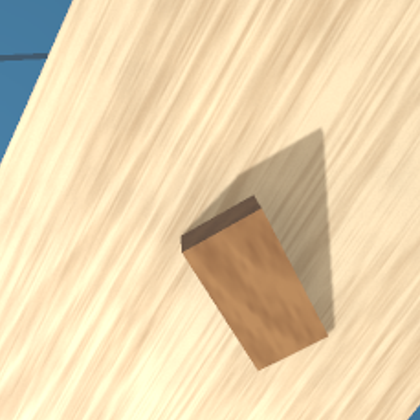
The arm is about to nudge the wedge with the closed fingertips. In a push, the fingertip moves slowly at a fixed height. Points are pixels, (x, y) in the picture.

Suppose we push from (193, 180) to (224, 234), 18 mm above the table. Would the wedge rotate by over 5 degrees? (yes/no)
no

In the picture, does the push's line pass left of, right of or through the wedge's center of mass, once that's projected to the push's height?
Through it

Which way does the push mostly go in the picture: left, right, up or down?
down
